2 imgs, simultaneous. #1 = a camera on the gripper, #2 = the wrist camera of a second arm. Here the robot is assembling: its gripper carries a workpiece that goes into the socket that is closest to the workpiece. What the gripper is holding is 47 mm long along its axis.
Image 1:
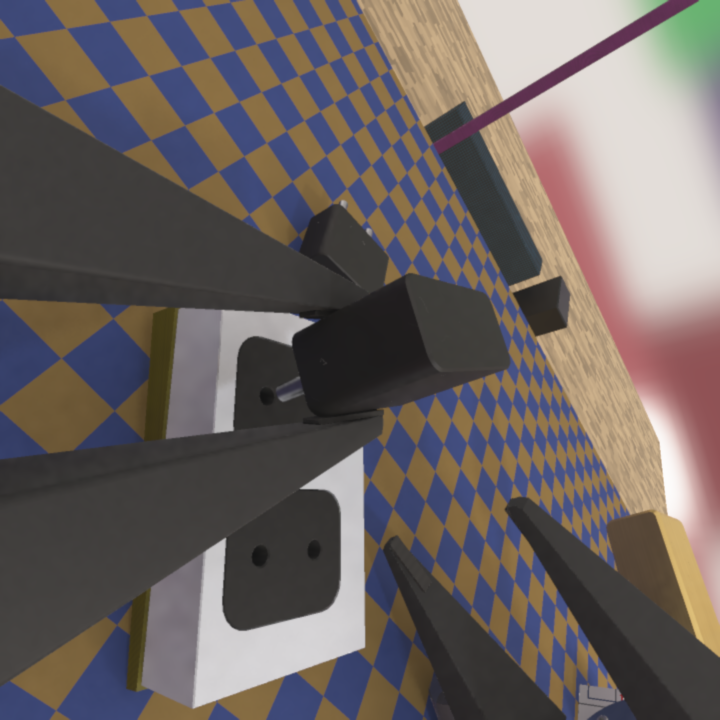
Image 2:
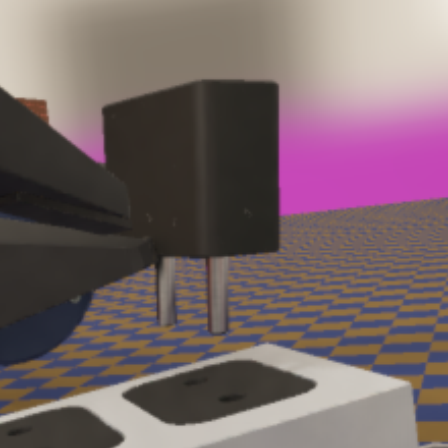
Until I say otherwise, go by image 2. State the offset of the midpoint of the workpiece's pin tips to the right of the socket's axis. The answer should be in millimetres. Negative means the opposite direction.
-2.2

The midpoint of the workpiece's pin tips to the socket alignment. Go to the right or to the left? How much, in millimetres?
right, 2.2 mm

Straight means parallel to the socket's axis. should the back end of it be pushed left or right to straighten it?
left

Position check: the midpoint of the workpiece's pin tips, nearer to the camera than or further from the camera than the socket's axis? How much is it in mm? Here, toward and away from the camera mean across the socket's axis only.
further, 5.8 mm

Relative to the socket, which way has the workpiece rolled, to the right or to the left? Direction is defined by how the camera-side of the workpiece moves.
right

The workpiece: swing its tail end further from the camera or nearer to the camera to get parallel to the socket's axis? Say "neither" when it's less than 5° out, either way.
neither

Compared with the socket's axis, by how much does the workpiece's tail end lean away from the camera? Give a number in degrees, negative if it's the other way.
3.3

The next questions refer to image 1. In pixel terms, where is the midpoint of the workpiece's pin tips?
(308,391)

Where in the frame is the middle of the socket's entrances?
(293,401)

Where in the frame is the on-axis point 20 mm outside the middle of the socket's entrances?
(346,391)

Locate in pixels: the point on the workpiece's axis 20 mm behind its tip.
(366,367)

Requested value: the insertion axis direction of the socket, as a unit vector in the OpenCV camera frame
[-0.77, 0.18, 0.62]

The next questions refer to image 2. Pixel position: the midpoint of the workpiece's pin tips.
(191,329)

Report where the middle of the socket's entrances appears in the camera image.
(213,388)

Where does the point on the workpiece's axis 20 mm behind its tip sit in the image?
(188,233)

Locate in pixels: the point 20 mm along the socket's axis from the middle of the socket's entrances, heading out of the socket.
(196,295)

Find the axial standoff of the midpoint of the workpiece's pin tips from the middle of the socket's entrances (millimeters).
12.2 mm

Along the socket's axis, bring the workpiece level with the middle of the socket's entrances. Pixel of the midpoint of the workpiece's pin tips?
(201,383)

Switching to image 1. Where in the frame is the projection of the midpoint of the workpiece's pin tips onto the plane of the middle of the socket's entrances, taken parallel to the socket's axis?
(277,397)
